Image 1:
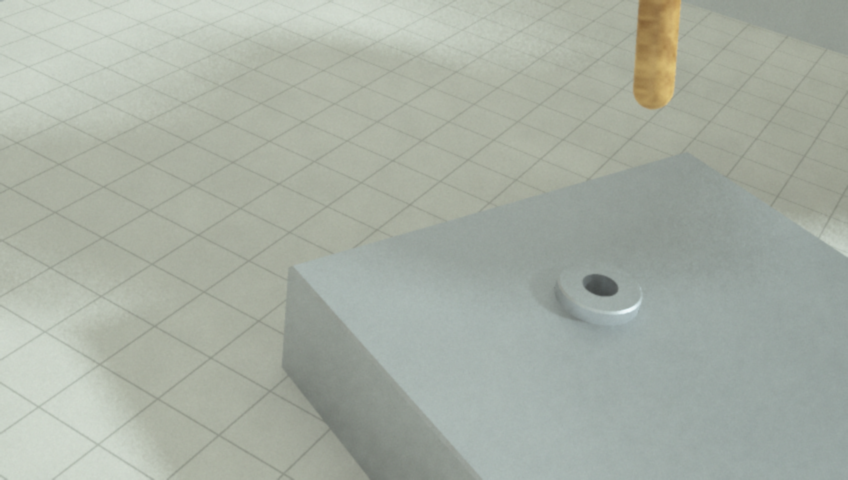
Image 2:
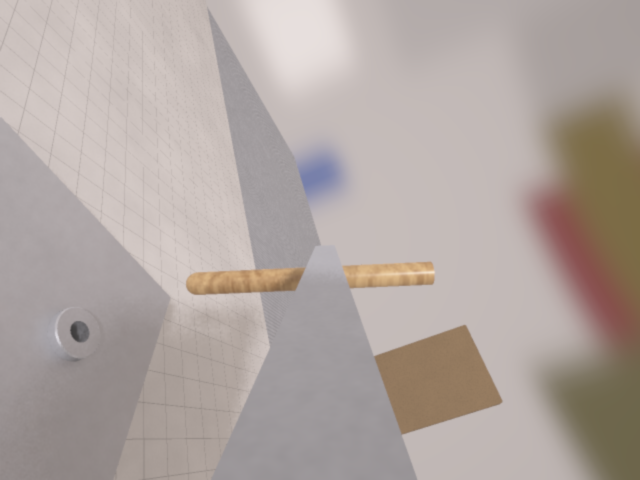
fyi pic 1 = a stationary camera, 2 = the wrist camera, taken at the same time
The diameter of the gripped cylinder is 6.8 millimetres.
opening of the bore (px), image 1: (600, 285)
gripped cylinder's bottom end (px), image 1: (651, 108)
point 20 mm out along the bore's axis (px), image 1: (625, 198)
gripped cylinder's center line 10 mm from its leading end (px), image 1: (656, 49)
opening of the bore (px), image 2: (80, 331)
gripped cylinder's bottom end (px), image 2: (186, 284)
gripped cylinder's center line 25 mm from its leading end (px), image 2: (269, 280)
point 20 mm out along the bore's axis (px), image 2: (133, 309)
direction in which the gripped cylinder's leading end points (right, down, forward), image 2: [-1.00, 0.05, 0.02]
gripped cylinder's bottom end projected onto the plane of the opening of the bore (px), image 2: (79, 327)
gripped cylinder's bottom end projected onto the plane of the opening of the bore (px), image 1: (600, 289)
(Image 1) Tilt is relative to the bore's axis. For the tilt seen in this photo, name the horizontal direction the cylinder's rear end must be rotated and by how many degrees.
Right, 12°
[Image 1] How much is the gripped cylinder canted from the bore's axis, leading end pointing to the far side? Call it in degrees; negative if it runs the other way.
-17
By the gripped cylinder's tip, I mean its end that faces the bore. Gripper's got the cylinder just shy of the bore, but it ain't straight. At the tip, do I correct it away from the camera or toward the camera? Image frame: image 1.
Away
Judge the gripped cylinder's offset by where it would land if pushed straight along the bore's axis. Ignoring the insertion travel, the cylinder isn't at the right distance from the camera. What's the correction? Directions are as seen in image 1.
Move it farther from the camera.
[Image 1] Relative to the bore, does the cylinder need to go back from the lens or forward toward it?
Back from the lens, 1 mm.
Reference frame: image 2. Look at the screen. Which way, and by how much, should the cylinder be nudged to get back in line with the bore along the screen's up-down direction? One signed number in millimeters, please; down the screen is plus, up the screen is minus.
+1 mm
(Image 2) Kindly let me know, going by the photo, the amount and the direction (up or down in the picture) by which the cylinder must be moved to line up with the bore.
Down, 1 mm
